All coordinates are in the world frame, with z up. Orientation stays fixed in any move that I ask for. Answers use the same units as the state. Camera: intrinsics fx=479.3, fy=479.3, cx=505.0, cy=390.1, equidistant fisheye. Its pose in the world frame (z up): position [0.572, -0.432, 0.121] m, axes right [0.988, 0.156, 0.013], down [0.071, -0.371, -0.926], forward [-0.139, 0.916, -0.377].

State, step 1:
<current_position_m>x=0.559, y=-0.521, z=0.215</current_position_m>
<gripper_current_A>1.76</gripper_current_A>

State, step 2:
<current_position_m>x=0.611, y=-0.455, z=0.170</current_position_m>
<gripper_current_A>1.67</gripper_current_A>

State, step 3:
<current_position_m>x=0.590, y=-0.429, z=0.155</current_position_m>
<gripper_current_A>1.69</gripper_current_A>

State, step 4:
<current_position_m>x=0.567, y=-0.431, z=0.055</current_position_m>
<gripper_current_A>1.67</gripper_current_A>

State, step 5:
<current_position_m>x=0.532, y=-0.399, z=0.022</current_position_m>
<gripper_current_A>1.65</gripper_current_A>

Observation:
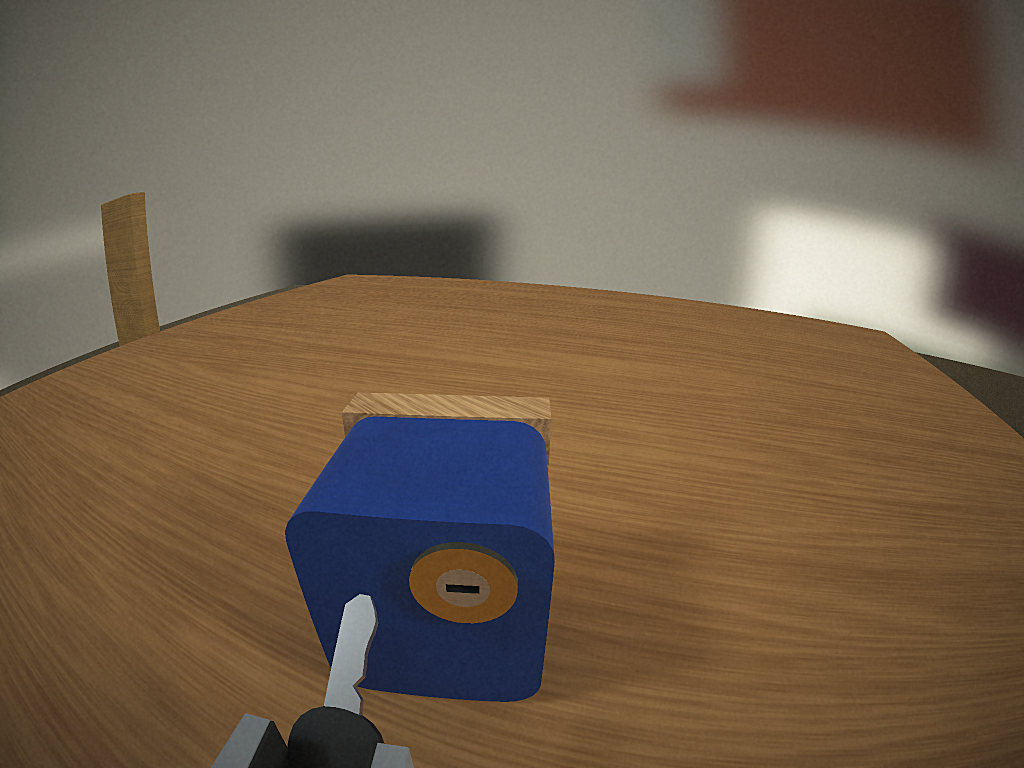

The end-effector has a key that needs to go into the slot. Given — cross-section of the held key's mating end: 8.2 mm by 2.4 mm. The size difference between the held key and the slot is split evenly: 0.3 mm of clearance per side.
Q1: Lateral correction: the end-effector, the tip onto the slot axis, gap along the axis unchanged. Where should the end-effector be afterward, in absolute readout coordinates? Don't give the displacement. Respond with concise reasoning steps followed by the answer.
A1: Now at x=0.532, y=-0.399, z=0.022
Move by x=0.020, y=0.002, z=-0.011
x: 0.532 + 0.020 = 0.552
y: -0.399 + 0.002 = -0.397
z: 0.022 - 0.011 = 0.011
Final answer: x=0.552, y=-0.397, z=0.011
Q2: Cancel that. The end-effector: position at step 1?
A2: x=0.559, y=-0.521, z=0.215
